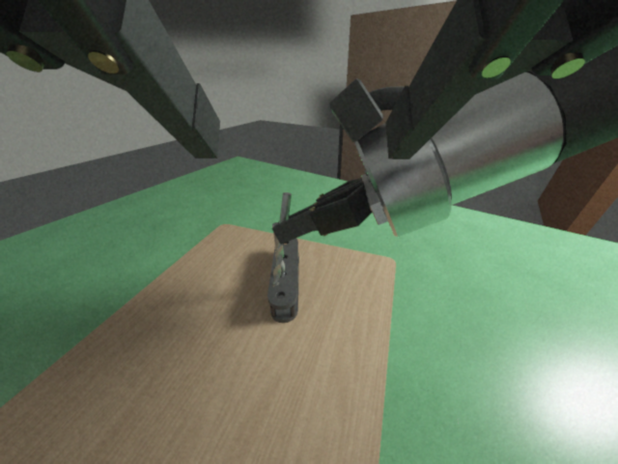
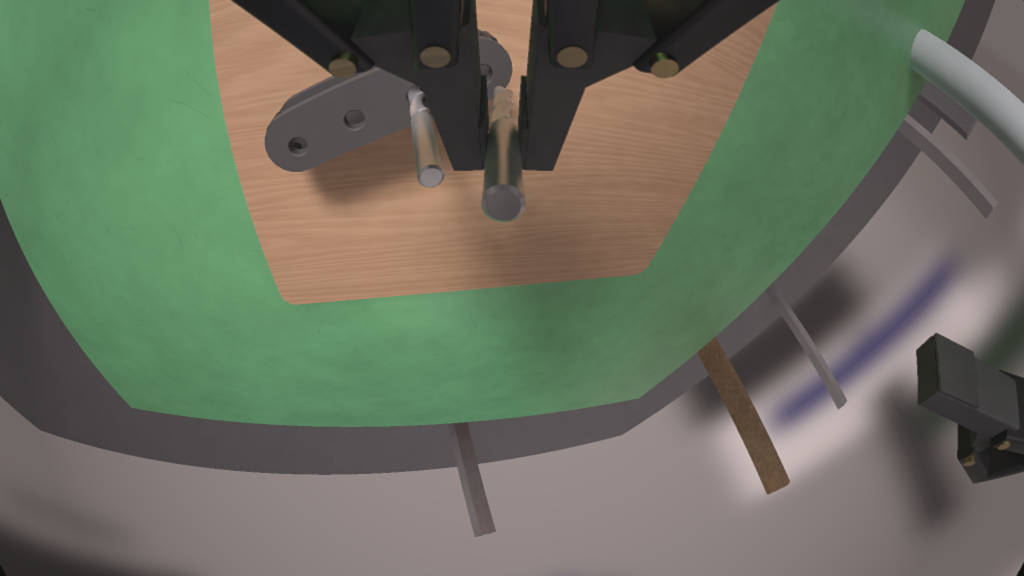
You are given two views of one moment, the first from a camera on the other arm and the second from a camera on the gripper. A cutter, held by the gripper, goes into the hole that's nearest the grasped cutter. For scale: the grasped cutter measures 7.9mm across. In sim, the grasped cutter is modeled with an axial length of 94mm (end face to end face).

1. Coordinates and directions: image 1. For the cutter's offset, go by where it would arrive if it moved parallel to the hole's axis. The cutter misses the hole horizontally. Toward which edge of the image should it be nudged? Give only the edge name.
right
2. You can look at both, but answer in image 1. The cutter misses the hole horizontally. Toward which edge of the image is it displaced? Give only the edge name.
left
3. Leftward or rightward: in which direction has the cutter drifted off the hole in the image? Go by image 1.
Leftward
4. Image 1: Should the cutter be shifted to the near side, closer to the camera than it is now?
No
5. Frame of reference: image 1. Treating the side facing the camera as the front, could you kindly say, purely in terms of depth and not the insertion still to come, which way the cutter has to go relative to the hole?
Toward the back
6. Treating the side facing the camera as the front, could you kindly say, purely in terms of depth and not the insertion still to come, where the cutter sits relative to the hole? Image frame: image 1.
In front of it
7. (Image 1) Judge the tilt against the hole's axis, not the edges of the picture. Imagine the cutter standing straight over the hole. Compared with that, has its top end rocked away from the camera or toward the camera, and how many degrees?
Away from the camera, 10.2 degrees.
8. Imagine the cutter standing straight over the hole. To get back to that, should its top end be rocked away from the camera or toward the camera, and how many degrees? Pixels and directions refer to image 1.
Toward the camera, 10.2 degrees.
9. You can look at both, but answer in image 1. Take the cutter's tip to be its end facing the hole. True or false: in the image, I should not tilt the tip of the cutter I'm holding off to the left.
True
